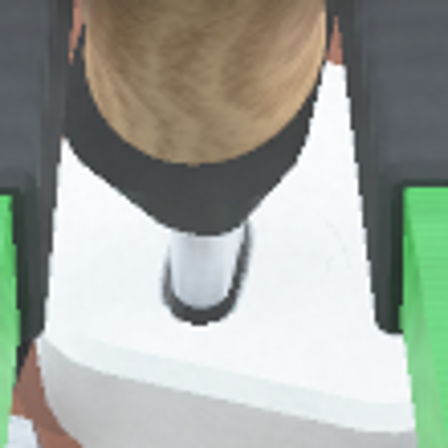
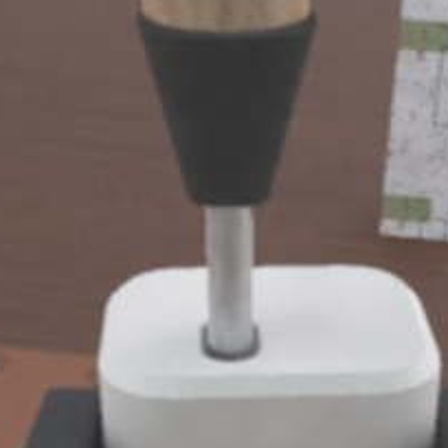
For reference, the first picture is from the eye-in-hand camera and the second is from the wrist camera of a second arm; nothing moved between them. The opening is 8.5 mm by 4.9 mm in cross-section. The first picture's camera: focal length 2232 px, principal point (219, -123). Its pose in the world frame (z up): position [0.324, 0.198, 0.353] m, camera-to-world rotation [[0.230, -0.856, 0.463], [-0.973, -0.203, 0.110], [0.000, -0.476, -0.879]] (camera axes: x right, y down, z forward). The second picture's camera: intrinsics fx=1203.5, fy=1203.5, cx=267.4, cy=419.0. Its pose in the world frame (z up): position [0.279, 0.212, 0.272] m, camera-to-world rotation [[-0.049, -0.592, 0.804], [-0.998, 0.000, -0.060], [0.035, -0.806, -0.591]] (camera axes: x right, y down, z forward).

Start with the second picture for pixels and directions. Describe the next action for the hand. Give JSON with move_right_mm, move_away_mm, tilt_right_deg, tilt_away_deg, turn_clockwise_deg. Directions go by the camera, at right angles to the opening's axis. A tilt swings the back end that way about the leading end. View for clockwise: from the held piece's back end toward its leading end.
{"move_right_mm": 0.0, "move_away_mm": -0.3, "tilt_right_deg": 0, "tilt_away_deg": 0, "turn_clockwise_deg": 0}
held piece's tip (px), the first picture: (208, 257)
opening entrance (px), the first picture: (206, 263)
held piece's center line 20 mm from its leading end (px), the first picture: (206, 108)
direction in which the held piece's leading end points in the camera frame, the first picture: [0.00, 0.57, 0.82]
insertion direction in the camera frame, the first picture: [0.00, 0.57, 0.82]
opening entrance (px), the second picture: (230, 338)
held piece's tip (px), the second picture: (230, 335)
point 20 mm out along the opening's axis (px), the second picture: (227, 116)
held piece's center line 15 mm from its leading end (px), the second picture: (228, 172)
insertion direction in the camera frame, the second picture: [0.00, 0.86, 0.51]
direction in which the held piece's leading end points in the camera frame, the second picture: [0.00, 0.86, 0.51]
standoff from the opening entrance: 0.2 mm
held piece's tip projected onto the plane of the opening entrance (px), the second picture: (230, 336)
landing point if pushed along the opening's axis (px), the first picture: (208, 258)
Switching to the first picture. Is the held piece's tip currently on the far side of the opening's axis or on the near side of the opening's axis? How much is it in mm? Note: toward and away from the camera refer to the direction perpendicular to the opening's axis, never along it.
0.3 mm to the far side
